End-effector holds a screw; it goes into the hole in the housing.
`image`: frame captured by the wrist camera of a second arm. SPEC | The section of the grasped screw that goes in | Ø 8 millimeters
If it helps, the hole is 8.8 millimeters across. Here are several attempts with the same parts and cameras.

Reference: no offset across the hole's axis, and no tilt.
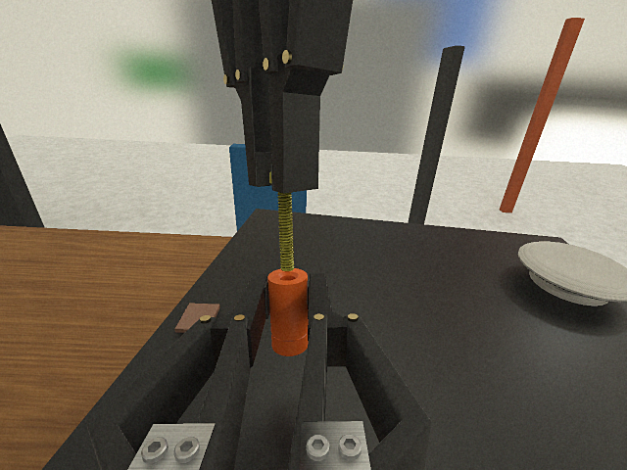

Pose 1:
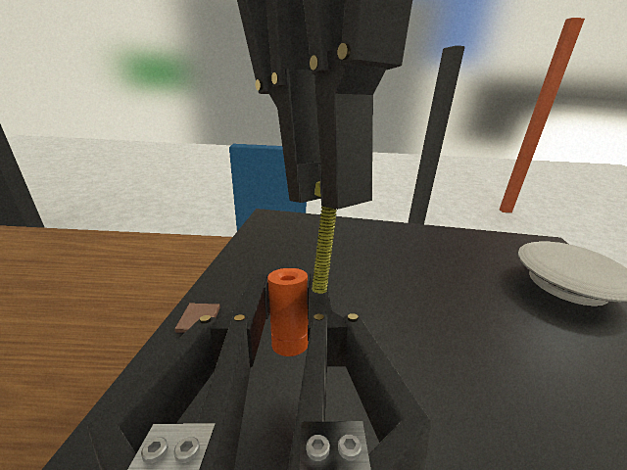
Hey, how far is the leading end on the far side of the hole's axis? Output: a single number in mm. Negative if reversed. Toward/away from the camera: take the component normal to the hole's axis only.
-20.6
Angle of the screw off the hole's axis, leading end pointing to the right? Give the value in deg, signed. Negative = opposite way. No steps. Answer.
-6
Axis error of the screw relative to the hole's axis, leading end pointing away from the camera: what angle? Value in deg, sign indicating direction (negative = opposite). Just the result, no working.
+1
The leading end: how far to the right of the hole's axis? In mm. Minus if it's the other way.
+17.2
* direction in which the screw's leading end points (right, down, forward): [-0.11, 0.94, 0.31]

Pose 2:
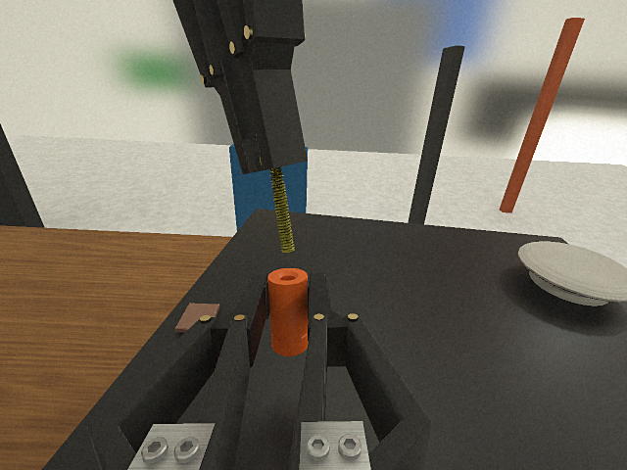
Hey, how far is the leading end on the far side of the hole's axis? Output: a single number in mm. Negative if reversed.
+5.2
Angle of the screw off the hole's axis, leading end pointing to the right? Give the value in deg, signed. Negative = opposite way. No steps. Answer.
+6
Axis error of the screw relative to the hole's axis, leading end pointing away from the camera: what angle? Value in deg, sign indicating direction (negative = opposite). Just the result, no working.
-3
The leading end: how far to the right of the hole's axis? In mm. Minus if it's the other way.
+0.9
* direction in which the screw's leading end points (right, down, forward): [0.12, 0.96, 0.27]

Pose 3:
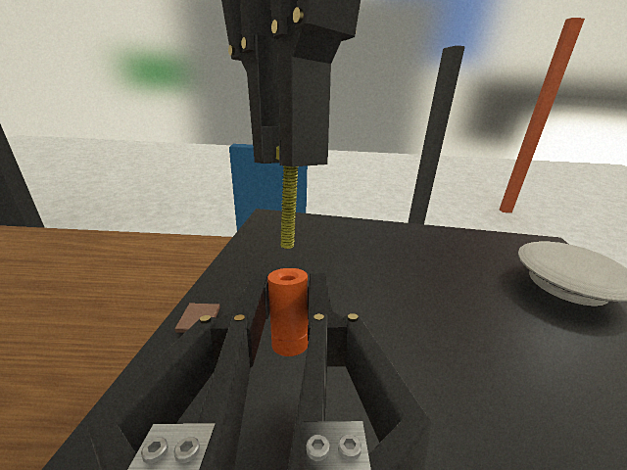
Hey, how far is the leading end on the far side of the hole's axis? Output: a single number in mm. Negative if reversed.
+3.9
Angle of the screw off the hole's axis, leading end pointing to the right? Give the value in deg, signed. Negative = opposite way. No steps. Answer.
-4
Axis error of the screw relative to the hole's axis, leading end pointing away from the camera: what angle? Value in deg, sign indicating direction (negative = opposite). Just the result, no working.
+9
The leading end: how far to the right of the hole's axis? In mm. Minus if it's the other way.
+0.3
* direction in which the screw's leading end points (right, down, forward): [-0.08, 0.89, 0.44]

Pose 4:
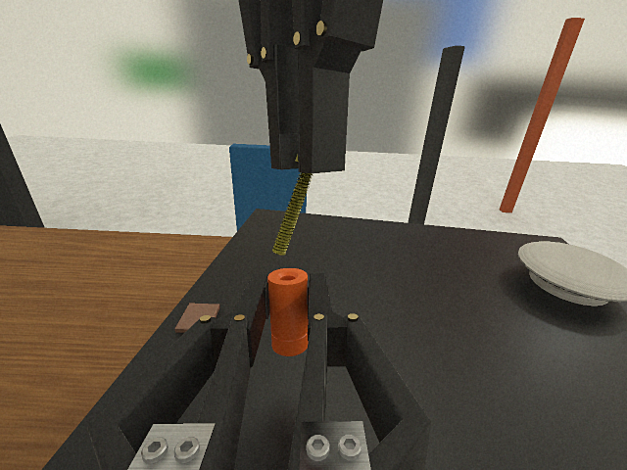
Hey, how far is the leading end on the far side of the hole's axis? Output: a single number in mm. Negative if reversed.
-2.9
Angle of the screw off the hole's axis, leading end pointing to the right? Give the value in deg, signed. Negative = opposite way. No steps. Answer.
-21
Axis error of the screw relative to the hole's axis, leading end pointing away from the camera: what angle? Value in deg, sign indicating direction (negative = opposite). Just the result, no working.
-1
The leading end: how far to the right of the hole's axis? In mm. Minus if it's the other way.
-4.6
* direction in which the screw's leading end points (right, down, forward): [-0.35, 0.91, 0.22]

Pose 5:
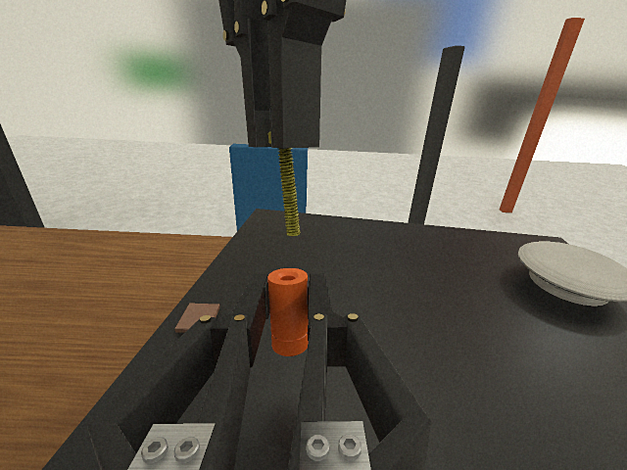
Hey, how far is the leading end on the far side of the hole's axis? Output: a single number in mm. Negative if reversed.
+2.5
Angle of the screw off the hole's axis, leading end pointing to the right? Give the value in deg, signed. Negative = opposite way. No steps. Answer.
+4
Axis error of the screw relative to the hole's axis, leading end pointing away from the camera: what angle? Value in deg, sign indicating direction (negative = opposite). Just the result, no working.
+2
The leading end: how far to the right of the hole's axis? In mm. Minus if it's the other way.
+4.1
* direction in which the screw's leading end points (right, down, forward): [0.07, 0.94, 0.35]

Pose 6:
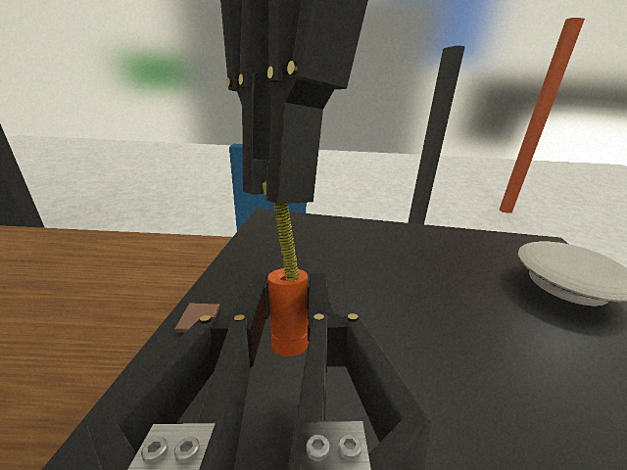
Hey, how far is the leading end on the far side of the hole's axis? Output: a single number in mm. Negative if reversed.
-4.7
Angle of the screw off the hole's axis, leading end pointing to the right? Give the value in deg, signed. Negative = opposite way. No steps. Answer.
+7
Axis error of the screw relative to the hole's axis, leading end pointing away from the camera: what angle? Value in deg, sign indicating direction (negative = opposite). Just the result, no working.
+1
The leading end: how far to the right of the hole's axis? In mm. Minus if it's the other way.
+2.8
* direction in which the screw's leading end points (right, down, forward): [0.12, 0.94, 0.32]

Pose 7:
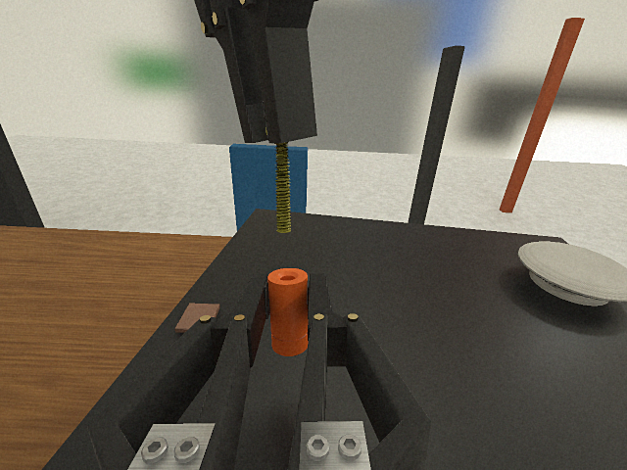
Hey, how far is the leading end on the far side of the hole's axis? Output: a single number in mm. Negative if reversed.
-2.9
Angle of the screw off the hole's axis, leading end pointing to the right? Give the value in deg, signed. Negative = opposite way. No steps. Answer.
-1
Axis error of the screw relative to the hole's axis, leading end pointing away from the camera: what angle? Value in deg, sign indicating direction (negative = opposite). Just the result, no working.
-2
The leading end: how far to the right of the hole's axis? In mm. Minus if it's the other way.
-1.2
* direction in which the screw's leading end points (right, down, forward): [-0.01, 0.96, 0.27]
